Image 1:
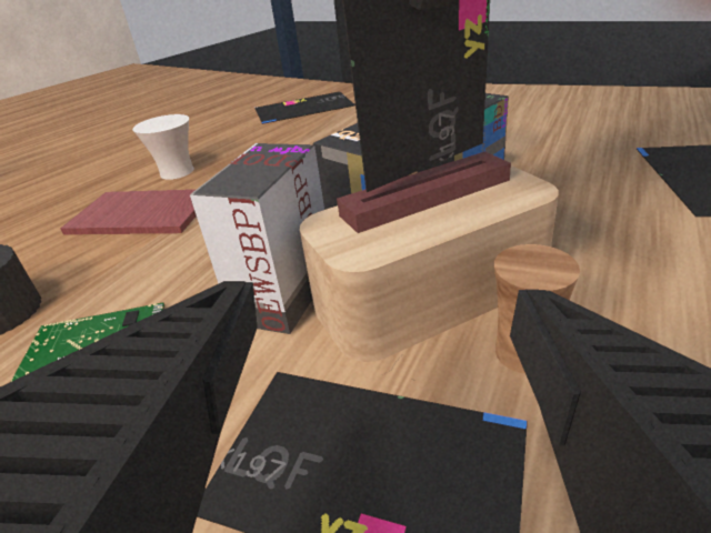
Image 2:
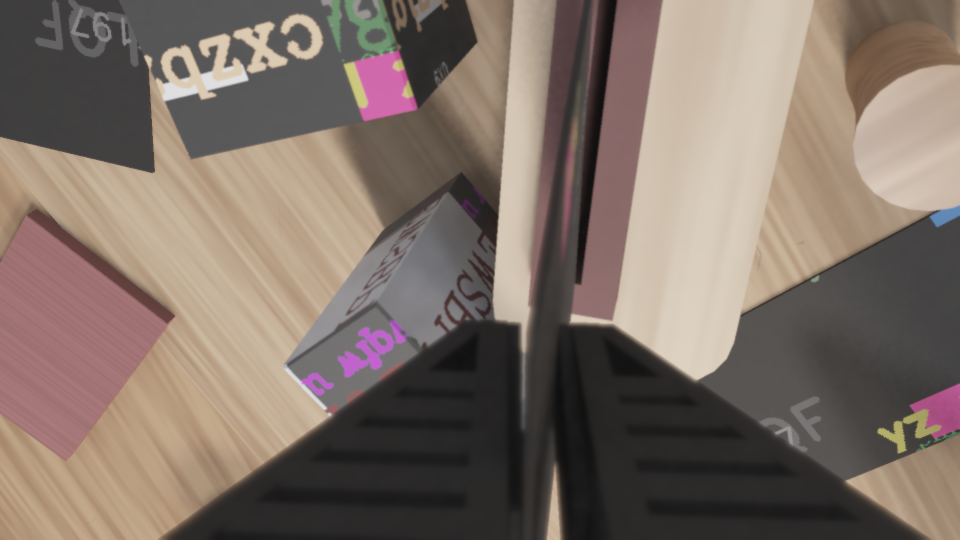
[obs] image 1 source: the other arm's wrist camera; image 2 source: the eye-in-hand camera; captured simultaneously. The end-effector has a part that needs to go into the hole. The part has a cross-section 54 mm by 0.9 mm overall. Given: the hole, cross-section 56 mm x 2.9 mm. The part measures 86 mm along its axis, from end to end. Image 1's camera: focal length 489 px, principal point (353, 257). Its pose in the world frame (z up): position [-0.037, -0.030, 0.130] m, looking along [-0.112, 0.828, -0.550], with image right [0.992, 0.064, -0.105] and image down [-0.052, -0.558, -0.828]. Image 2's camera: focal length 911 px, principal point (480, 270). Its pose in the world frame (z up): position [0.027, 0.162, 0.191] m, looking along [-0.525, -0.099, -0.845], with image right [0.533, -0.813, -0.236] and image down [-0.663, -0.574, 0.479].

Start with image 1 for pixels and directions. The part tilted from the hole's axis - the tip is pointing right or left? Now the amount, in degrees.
0.3° right

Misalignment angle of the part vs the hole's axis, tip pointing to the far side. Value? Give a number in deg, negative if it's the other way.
+6.6

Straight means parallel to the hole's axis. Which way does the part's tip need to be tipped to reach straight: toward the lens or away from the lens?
Toward the lens, by 6.6°.

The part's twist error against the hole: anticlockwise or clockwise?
The twist error is anticlockwise.

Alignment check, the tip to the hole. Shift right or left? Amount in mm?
0.5 mm left

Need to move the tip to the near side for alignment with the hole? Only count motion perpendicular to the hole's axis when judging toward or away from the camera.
Yes

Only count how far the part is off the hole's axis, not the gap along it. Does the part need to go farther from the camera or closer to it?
Closer to the camera, by 1.6 mm.
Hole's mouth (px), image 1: (426, 180)
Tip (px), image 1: (427, 166)
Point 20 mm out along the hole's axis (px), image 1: (424, 129)
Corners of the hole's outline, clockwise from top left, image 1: (359, 199), (482, 160), (487, 162), (363, 202)
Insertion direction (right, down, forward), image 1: [0.11, 0.83, 0.55]
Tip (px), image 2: (581, 142)
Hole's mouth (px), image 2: (590, 140)
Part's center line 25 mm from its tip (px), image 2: (571, 220)
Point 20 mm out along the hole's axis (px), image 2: (573, 188)
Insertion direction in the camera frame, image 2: [0.24, -0.48, 0.85]
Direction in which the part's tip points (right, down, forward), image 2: [0.15, -0.55, 0.82]
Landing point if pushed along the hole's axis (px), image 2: (585, 132)
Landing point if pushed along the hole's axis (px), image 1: (427, 178)
